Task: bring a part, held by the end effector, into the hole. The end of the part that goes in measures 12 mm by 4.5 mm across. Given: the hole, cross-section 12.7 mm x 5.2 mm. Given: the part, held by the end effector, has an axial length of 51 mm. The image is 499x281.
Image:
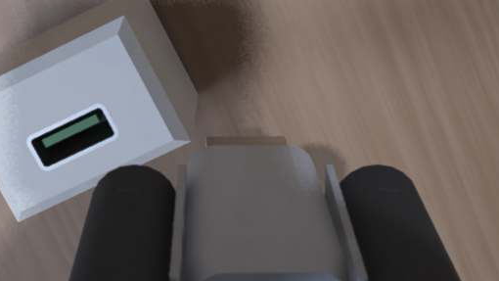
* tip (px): (245, 150)
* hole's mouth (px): (72, 137)
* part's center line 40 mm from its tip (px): (263, 268)
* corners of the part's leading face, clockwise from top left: (205, 136), (285, 135), (285, 164), (205, 164)
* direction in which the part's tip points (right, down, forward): [-0.02, -0.21, 0.98]
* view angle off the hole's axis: 21 deg

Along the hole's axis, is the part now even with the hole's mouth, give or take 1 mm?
no
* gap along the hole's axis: 5 mm
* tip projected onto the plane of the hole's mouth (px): (245, 138)

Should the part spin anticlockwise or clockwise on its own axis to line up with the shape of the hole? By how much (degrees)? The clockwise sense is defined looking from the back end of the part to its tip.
anticlockwise, 27 deg

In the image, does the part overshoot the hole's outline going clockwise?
Yes.

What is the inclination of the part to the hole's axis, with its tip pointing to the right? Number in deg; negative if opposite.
-3

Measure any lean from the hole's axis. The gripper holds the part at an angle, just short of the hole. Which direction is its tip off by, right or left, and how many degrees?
Left, 3 degrees

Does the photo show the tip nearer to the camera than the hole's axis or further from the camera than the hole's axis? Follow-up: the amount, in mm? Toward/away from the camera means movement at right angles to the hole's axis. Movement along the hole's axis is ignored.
nearer, 7 mm

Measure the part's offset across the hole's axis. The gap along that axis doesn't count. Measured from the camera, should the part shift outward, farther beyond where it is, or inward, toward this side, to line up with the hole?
Outward

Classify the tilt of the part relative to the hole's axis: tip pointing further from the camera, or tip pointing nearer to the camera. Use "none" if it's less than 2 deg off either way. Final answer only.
none

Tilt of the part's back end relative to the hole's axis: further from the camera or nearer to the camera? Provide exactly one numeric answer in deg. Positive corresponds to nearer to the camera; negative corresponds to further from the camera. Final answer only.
1
